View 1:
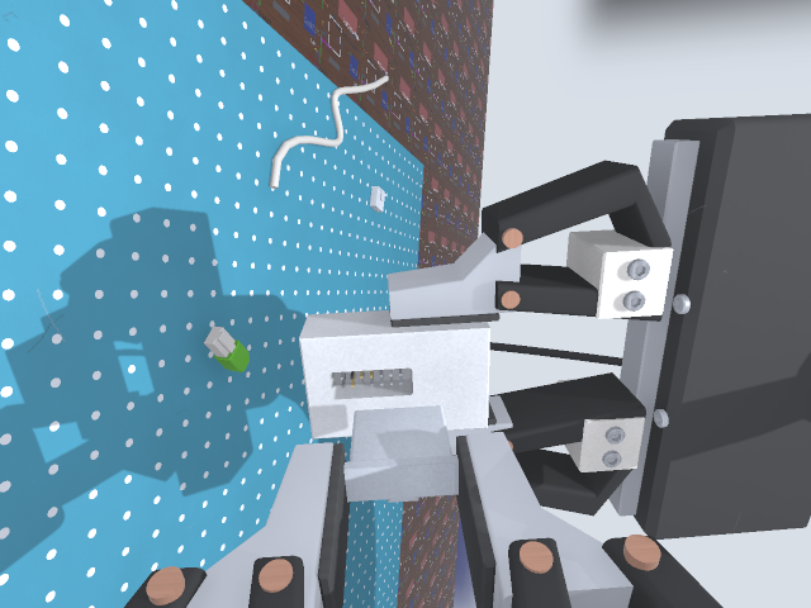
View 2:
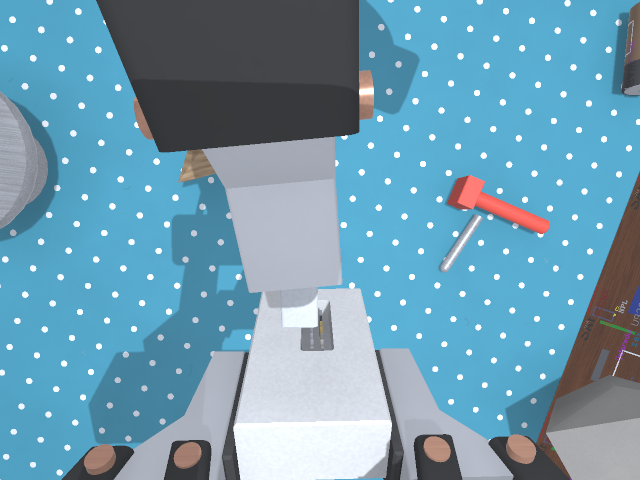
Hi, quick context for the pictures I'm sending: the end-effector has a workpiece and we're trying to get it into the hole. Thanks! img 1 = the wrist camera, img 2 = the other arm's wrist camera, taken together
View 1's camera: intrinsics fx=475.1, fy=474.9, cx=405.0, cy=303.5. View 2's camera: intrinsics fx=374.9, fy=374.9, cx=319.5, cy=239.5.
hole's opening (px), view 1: x=371, y=384
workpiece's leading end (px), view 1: x=399, y=420
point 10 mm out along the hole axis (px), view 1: x=370, y=406
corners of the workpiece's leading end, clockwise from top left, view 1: x=353, y=409, x=442, y=404, x=442, y=431, x=356, y=436
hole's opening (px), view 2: x=316, y=323
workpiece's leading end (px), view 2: x=300, y=300
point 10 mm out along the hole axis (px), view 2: x=316, y=289
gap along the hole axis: 11.3 mm
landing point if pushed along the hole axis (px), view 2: x=301, y=339
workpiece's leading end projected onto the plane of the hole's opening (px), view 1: x=397, y=395

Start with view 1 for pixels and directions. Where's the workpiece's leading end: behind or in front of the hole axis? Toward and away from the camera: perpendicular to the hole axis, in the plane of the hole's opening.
behind

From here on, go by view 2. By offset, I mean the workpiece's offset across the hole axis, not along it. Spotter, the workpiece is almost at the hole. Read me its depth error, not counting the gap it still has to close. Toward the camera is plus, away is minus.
+6.4 mm

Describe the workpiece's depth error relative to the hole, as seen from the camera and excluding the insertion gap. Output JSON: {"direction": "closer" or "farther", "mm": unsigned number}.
{"direction": "closer", "mm": 6.4}

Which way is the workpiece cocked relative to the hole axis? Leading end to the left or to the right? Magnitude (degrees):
0°

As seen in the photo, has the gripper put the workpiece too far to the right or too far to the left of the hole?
It has put it too far to the left.
